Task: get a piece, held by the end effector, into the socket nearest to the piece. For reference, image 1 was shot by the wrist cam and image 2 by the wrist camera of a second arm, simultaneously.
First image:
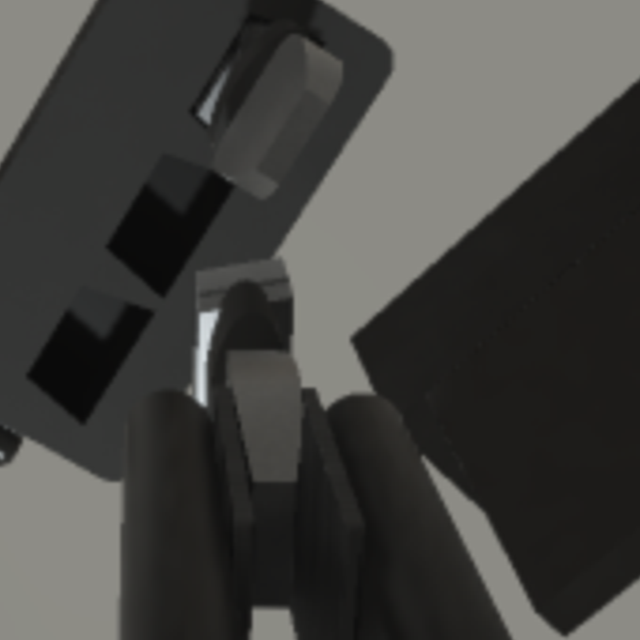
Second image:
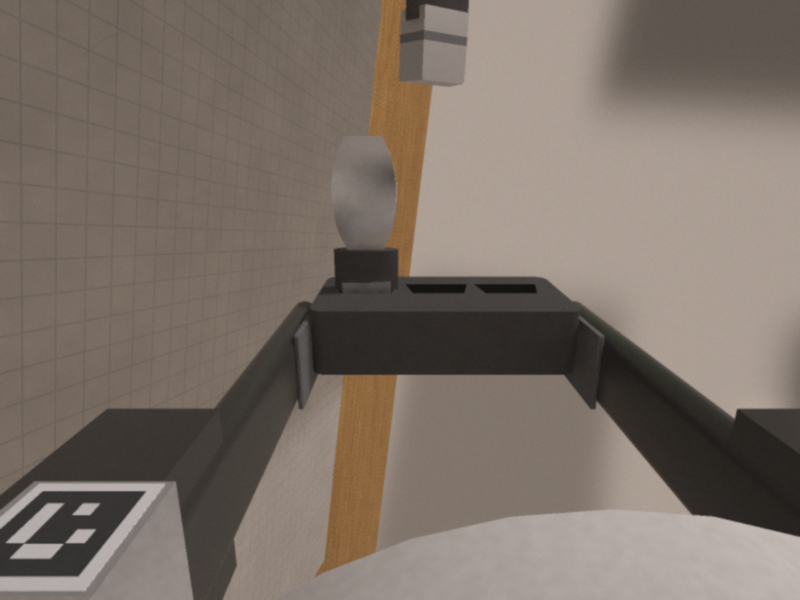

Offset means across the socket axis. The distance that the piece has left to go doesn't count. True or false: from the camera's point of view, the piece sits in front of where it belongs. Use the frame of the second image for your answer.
False
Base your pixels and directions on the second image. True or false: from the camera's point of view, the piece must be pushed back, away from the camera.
False
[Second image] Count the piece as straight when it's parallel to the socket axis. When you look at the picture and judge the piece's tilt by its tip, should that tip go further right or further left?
The tip should go further right.
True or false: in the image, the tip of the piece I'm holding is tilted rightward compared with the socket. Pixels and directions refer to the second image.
False
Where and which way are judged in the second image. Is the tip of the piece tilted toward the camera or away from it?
away
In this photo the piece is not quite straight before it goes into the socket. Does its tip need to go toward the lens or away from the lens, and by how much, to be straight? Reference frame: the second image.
Toward the lens, 2°
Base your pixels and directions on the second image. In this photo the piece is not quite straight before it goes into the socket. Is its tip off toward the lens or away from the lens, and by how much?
Away from the lens, 2°
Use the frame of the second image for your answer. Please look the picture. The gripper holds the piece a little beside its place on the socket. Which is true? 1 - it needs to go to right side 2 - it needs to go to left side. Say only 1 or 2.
1
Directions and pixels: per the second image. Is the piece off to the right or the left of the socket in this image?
The left
